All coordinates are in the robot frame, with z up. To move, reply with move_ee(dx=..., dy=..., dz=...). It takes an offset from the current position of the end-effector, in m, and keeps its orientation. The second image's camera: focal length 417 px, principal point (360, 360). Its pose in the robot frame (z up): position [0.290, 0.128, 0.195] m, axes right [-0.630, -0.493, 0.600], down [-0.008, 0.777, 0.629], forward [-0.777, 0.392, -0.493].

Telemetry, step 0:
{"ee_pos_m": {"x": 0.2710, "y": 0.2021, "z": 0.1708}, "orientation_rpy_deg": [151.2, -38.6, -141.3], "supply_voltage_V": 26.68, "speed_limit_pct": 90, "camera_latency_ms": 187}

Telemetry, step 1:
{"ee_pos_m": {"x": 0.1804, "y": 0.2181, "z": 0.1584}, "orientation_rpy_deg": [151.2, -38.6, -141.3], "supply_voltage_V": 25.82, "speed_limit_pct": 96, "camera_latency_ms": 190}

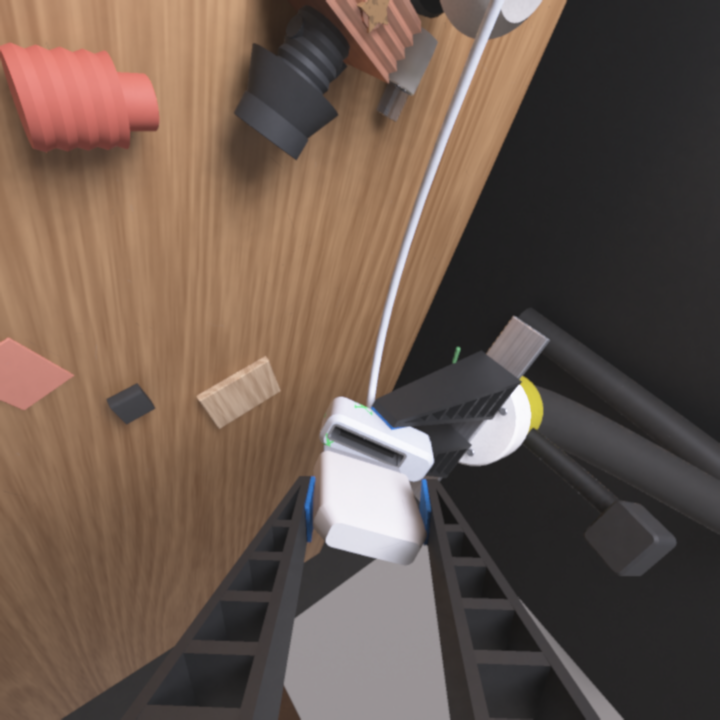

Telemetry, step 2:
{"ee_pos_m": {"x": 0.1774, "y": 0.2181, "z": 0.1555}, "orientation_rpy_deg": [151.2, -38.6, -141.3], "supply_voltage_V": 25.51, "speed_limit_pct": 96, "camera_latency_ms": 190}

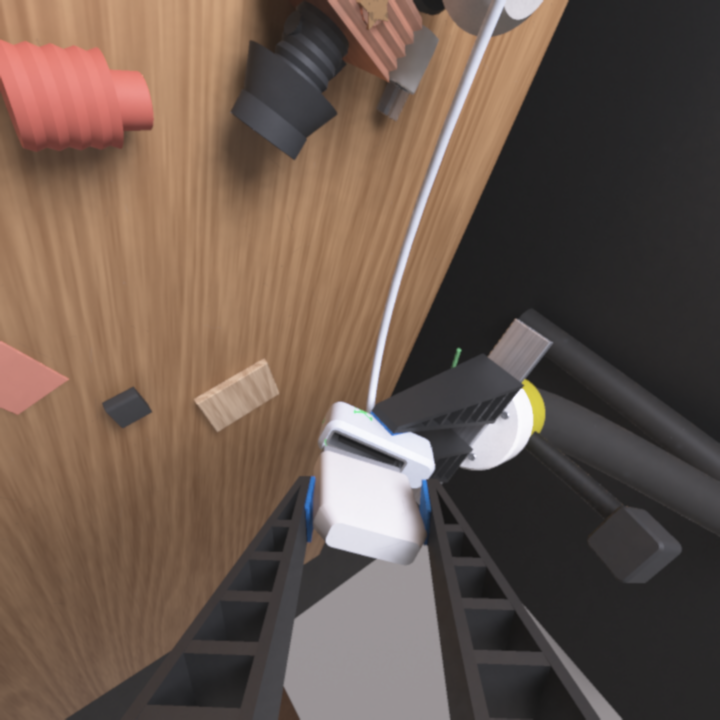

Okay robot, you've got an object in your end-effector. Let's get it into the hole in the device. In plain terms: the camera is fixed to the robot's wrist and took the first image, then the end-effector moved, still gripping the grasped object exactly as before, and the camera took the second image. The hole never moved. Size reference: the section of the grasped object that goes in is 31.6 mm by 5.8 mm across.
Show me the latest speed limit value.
96%
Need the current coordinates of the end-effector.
{"x": 0.1774, "y": 0.2181, "z": 0.1555}
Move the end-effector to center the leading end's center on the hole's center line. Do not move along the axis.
move_ee(dx=-0.0024, dy=0.0010, dz=0.0025)
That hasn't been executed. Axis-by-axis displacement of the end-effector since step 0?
{"x": -0.0936, "y": 0.0160, "z": -0.0153}
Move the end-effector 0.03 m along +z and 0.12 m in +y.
move_ee(dx=0.0000, dy=0.1200, dz=0.0300)
